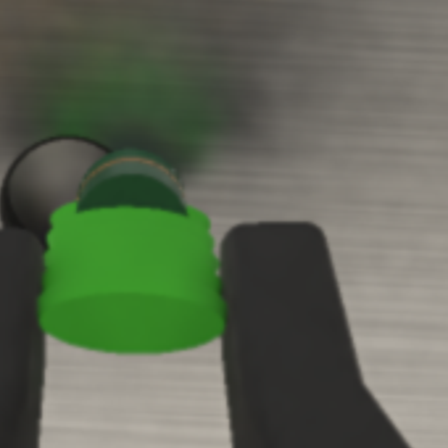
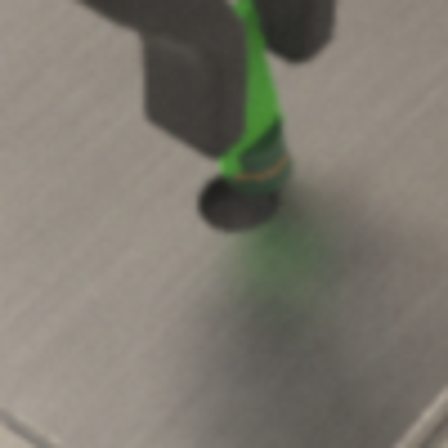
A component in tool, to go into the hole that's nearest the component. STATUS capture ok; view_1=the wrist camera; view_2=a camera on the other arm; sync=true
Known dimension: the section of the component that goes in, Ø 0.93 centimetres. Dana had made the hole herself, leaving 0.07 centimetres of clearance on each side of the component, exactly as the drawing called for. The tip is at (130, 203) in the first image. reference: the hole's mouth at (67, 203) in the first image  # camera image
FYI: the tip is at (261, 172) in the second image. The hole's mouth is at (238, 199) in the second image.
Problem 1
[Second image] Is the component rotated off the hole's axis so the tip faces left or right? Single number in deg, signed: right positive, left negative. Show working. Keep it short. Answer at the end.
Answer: Tip at (261, 172)
10 mm back along its center line: (247, 123)
If it were straight, that would be at (250, 125)
The difference has a component of 3.1 px left
At about 7.42 px/mm, that's 3.1 / 7.42 = 0.4 mm
Its back end leans asin(0.4 / 10) = 2° that way, so its tip points right
So: 2
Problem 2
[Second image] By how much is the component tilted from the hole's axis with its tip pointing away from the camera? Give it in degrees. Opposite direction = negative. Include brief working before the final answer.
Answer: Tip at (261, 172)
10 mm back along its center line: (247, 123)
If it were straight, that would be at (250, 125)
The difference has a component of 2.3 px farther from the camera
At about 5.44 px/mm, that's 2.3 / 5.44 = 0.4 mm
Its back end leans asin(0.4 / 10) = 2° that way, so its tip points closer to the camera
So: -2
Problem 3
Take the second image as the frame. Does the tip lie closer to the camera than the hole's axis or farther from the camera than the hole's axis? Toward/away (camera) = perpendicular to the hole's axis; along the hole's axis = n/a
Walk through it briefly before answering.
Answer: The second image: tip at (261, 172), hole at (238, 199)
The first image: tip at (130, 203), hole at (67, 203)
Let g be the gap along the axis, d the offset away from the second image's camera, and s the offset to the right in the second image
s ≈ 3.8 mm
In the second image it looks 3.1 mm out along the axis: 0.64 g + 0.77 d - 0.01 s = 3.1
In the first image it looks -0.6 mm out along the axis: 0.32 g - 0.77 d + 0.56 s = -0.6
Solving: g = 0.4 mm, d = 3.7 mm
So: Farther
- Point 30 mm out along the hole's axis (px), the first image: (49, 360)
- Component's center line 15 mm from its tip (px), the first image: (131, 258)
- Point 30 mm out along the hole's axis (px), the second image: (203, 52)
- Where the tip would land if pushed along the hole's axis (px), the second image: (261, 174)
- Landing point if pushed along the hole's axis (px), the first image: (130, 201)
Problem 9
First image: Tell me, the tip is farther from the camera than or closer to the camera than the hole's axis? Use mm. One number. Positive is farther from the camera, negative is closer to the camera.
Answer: -0.4
